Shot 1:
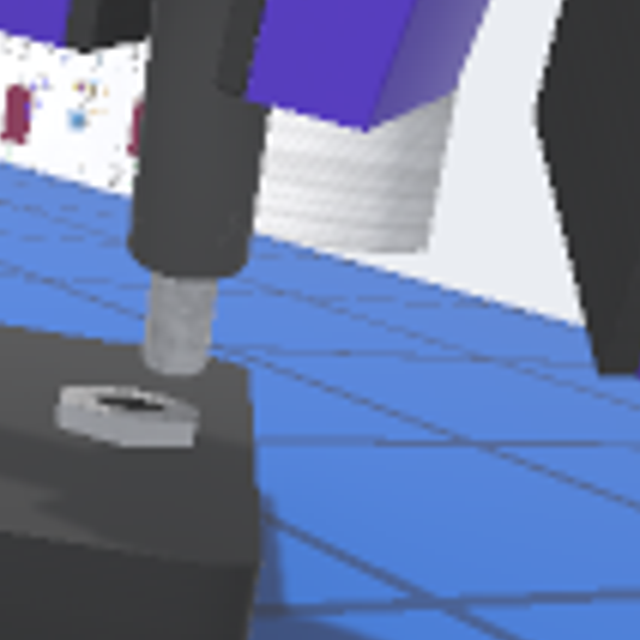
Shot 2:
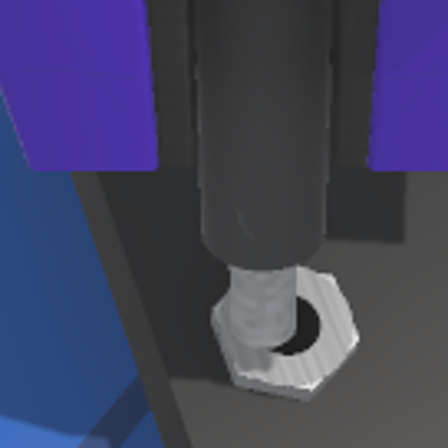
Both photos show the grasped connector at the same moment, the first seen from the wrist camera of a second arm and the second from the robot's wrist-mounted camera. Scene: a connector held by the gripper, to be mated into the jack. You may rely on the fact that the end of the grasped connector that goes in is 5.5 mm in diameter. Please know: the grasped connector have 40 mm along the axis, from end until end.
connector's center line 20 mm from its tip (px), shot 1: x=200, y=150
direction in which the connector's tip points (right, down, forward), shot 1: [-0.07, 0.83, 0.55]
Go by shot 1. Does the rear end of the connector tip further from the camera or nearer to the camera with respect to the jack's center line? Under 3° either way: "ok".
nearer
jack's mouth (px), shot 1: x=129, y=403
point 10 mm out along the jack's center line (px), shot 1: x=148, y=286
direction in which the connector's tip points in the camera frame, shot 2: [0.00, 0.79, 0.61]
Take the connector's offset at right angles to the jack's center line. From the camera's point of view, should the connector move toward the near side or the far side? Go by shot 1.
Toward the near side.
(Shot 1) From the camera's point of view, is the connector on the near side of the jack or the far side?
The far side.
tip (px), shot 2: x=263, y=332
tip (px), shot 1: x=173, y=366
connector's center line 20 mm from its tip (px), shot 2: x=263, y=139
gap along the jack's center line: 3 mm
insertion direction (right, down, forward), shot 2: [-0.10, 0.52, 0.85]
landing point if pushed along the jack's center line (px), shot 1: x=167, y=405
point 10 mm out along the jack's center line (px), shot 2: x=300, y=269
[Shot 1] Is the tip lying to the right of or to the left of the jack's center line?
right
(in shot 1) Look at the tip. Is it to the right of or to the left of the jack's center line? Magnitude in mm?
3 mm right
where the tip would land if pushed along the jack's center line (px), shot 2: x=259, y=350
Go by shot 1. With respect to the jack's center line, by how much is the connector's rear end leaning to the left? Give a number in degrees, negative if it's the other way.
2
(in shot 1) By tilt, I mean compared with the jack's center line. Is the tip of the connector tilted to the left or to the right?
The tip is tilted to the right.
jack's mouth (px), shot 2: x=286, y=324
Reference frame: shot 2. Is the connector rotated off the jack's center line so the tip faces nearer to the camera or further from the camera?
nearer
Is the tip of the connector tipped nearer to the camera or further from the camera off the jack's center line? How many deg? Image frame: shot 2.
19° nearer
